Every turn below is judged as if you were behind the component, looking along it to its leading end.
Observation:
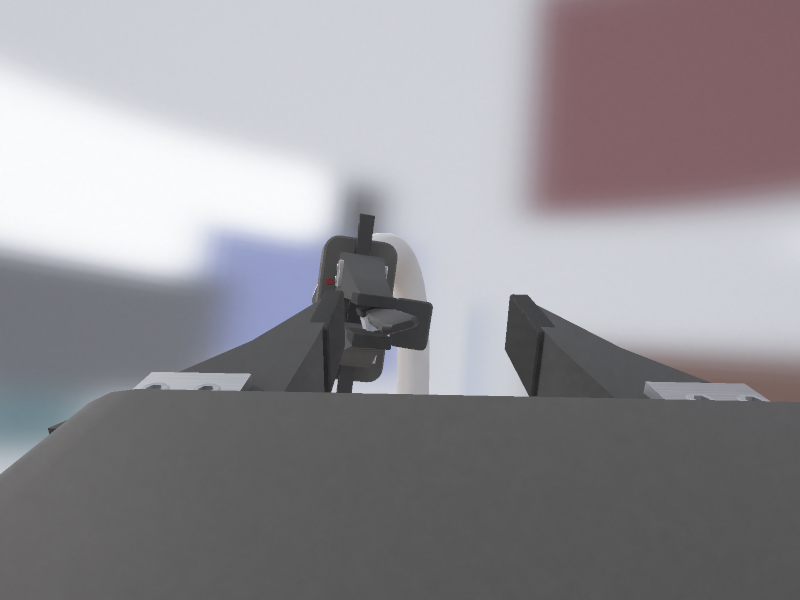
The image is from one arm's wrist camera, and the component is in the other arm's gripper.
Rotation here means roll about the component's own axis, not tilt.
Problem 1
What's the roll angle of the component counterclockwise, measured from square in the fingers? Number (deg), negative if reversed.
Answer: -22.5
